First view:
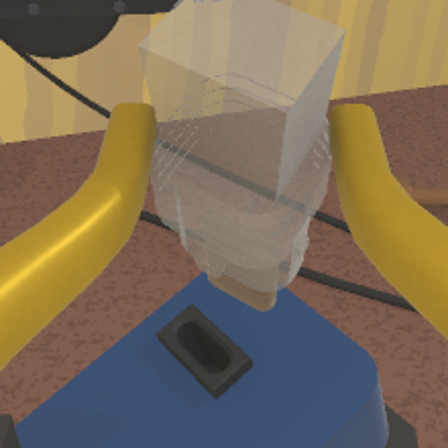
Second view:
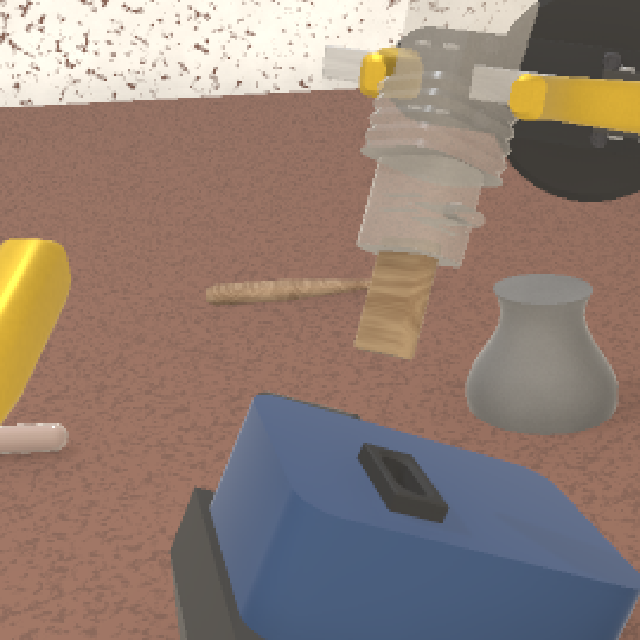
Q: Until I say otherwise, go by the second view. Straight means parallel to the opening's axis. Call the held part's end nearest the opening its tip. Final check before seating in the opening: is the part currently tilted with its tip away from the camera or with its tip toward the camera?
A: It is tilted with its tip 15° toward the camera.

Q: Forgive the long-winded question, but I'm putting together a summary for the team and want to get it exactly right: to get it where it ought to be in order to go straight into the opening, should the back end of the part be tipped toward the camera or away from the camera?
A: Toward

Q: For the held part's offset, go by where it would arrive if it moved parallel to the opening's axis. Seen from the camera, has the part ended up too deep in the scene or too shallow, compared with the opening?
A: Too deep

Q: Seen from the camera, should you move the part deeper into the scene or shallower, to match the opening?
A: Shallower

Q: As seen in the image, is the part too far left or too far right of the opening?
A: Too far left

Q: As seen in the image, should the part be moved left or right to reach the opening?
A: Right

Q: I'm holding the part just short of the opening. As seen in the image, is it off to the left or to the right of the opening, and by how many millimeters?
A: To the left, 13.6 mm

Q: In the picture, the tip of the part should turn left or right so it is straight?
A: left

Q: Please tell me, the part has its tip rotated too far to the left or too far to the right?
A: Too far to the right.

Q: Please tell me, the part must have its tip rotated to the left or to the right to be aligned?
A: To the left.
